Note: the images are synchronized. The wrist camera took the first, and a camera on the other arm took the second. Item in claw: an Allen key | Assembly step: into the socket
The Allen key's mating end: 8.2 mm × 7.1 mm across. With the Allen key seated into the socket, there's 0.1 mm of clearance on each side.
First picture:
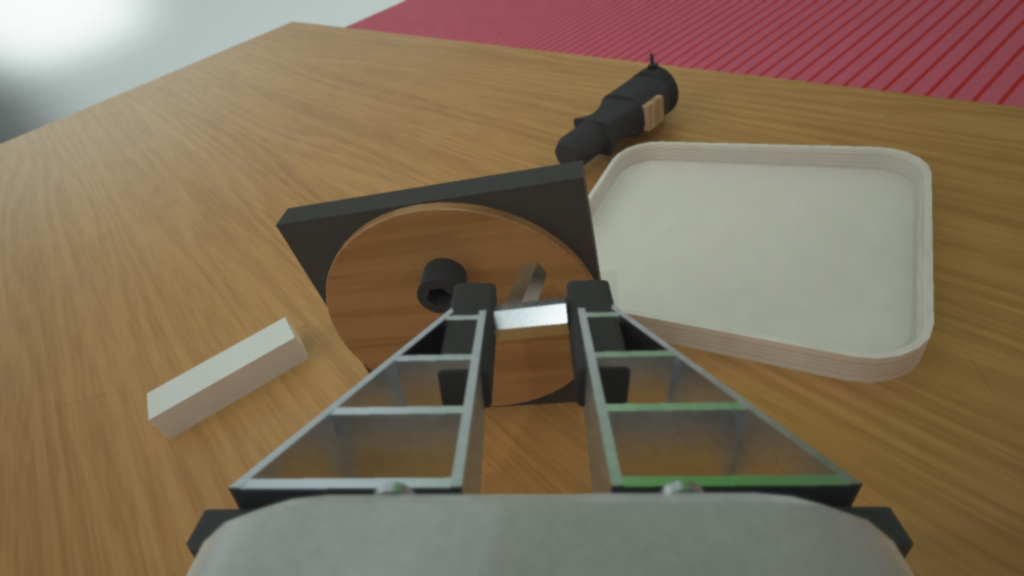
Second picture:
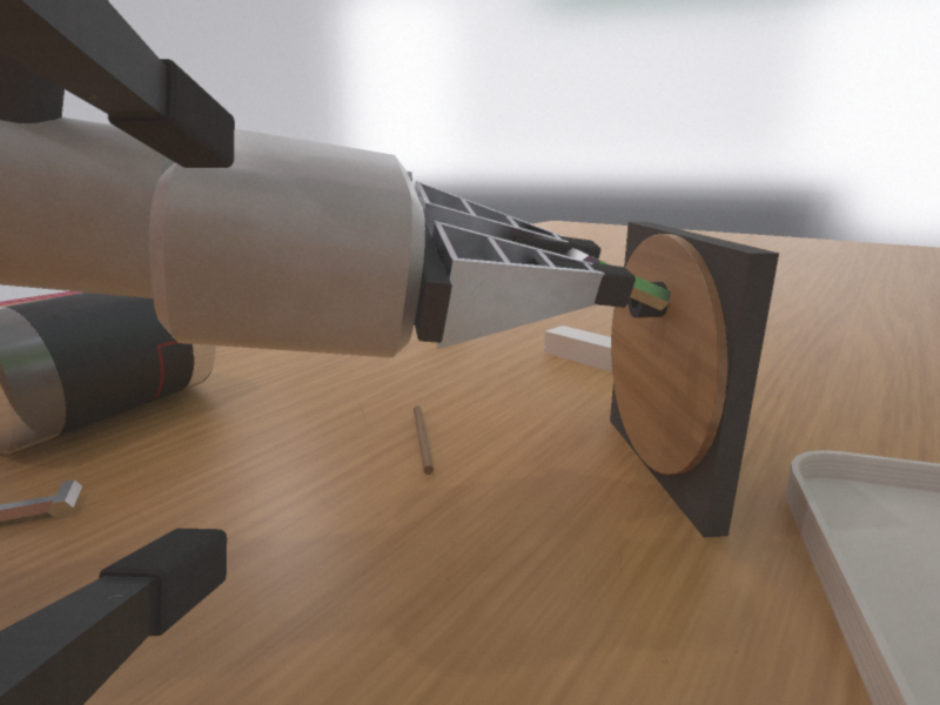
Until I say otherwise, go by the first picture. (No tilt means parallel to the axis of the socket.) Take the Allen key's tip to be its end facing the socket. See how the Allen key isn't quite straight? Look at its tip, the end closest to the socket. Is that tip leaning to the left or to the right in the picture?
Right

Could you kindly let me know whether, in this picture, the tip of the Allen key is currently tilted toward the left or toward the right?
The tip is tilted toward the right.

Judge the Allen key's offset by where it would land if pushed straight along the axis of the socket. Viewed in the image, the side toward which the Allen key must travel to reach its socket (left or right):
Left

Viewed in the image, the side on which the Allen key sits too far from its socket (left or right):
Right

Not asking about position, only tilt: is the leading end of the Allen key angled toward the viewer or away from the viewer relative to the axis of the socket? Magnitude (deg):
away, 22°

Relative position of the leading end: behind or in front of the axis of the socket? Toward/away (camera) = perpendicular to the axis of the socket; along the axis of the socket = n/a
in front

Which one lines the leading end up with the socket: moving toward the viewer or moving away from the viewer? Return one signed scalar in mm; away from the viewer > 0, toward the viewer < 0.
19
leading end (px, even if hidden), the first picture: (533, 274)
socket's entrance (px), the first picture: (439, 297)
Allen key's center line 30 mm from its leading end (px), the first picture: (517, 313)
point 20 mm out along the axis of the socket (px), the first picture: (426, 345)
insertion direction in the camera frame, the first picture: [0.10, -0.67, 0.73]
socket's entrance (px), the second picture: (634, 300)
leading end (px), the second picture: (664, 300)
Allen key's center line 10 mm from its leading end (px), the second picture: (640, 289)
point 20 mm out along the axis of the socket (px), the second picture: (586, 301)
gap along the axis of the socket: 3 mm
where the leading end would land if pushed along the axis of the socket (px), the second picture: (672, 300)
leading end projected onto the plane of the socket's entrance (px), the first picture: (533, 267)

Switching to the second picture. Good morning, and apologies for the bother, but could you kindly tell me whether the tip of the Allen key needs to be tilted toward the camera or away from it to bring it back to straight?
Toward

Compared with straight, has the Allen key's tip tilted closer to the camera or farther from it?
Farther from the camera.
